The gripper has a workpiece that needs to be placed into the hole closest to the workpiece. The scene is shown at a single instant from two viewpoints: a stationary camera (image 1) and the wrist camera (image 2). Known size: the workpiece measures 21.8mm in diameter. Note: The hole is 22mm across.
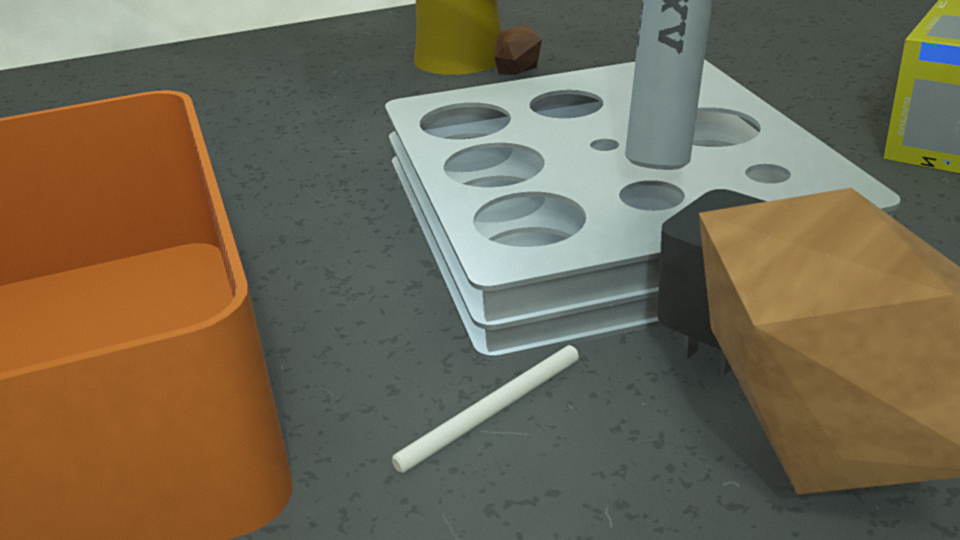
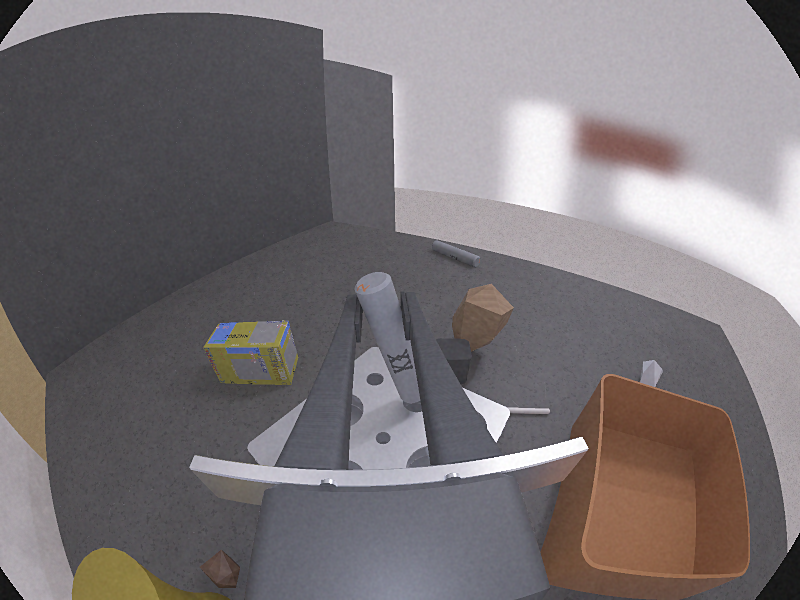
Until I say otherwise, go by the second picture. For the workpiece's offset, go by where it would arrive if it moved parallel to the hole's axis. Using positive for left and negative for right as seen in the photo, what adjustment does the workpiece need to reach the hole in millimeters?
-2.6 mm
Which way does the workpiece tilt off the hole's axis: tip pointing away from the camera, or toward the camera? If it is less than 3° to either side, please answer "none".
Away
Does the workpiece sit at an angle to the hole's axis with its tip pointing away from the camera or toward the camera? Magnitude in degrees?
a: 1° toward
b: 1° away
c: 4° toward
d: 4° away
d
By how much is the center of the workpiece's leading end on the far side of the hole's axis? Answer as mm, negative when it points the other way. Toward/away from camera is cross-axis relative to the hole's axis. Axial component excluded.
-0.3
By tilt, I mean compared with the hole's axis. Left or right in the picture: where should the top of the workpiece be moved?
Right
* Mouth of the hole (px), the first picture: (651, 195)
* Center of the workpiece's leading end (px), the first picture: (656, 163)
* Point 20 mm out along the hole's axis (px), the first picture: (653, 141)
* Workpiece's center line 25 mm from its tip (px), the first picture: (666, 88)
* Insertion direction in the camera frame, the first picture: [0.06, 0.84, 0.53]
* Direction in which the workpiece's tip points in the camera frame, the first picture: [-0.06, 0.94, 0.33]
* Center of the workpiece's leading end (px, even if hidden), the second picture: (413, 393)
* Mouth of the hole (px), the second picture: (416, 401)
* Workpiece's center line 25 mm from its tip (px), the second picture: (406, 373)
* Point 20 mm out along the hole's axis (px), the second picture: (417, 385)
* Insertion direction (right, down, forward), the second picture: [0.02, 0.85, 0.53]
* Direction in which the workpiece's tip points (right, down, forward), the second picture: [0.28, 0.79, 0.55]
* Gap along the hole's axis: 10.7 mm
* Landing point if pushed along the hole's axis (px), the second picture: (413, 401)
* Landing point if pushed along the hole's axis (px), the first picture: (655, 191)
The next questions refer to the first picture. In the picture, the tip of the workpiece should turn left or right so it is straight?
right
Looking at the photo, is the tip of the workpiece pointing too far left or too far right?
It's pointing too far left.
